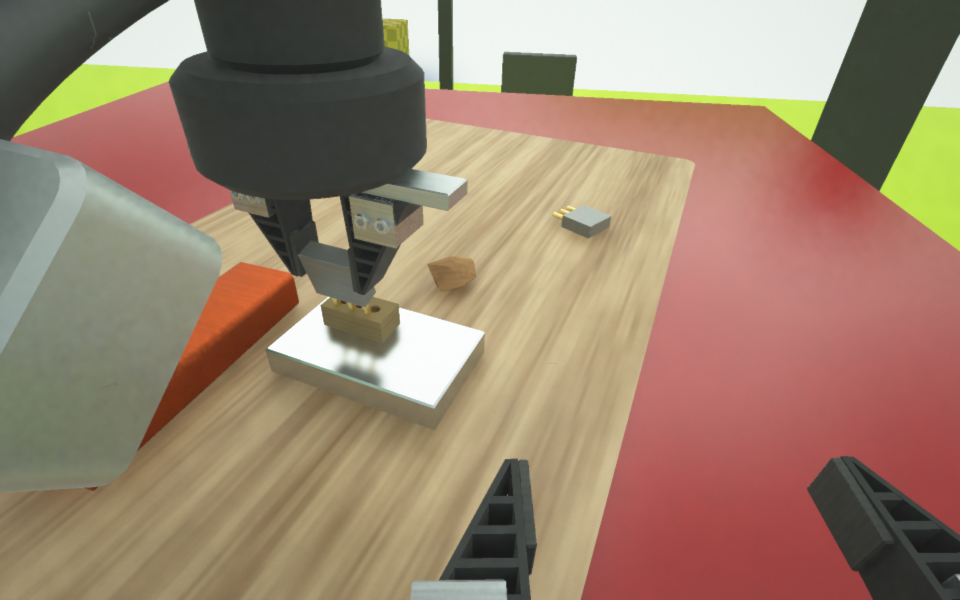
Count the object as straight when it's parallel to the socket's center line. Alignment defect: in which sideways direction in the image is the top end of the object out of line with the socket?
Left

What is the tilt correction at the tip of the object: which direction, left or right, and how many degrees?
Left, 10°

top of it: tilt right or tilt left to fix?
right

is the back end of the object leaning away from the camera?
no

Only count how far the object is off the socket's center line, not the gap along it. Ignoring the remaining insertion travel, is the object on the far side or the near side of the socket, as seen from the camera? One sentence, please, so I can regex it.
It is on the near side.

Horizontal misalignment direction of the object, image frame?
left

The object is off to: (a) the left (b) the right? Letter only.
a

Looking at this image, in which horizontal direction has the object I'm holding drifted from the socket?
To the left.
